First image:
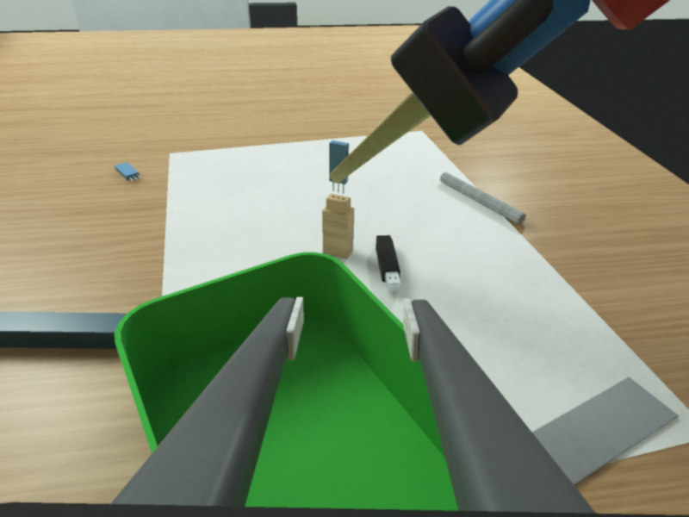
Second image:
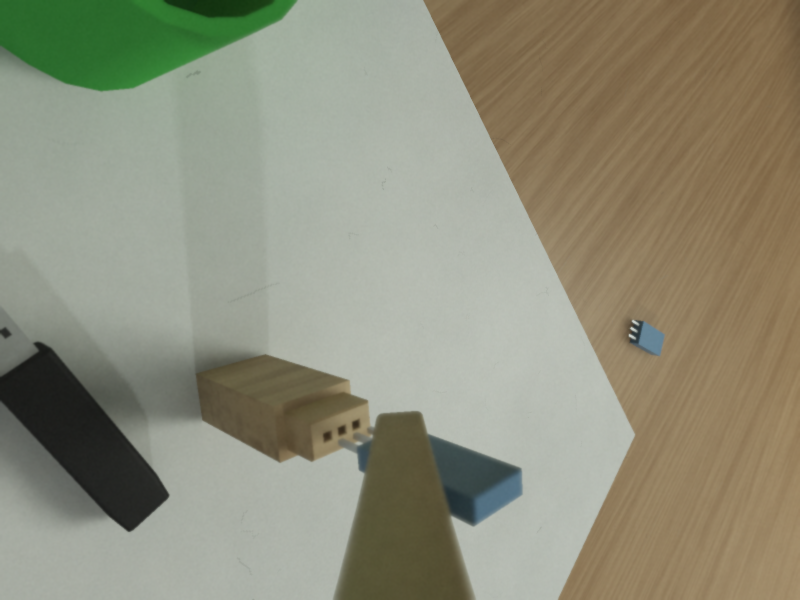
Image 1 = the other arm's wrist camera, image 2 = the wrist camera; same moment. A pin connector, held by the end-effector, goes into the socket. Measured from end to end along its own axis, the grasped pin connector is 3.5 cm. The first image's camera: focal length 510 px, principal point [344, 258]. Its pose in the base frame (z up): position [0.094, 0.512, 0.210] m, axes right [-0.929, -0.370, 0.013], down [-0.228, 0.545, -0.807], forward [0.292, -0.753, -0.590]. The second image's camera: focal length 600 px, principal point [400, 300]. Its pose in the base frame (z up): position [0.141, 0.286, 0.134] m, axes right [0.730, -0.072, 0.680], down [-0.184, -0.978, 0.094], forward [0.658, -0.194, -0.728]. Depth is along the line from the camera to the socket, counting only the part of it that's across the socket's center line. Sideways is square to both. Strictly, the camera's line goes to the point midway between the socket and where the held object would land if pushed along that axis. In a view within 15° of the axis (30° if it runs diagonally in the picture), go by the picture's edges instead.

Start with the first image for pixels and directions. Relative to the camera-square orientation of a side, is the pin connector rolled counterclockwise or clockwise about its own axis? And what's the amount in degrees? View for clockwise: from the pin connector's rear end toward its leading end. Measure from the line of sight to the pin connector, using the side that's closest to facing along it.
Can't tell exactly from this view: somewhere between 49° clockwise and 10° clockwise. I'd look again from closer, or from another side.
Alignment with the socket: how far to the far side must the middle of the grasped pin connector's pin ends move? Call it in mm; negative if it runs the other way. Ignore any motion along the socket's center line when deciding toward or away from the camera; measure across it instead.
0.0
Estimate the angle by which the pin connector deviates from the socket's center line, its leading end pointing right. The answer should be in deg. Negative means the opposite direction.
0
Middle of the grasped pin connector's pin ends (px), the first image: [338, 192]
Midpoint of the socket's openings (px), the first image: [338, 197]
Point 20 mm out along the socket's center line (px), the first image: [338, 170]
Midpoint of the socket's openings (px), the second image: [342, 430]
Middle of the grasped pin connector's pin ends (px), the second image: [355, 435]
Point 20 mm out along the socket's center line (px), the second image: [413, 460]
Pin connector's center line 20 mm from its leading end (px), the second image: [429, 467]
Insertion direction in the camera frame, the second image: [-0.68, -0.09, 0.73]
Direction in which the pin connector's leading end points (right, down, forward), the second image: [-0.67, -0.10, 0.73]
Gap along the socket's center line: 4.0 mm
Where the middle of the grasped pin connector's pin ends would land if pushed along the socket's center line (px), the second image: [342, 430]
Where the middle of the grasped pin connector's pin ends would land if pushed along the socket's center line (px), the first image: [338, 197]
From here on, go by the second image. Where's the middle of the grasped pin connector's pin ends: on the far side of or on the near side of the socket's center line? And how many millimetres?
0.0 mm
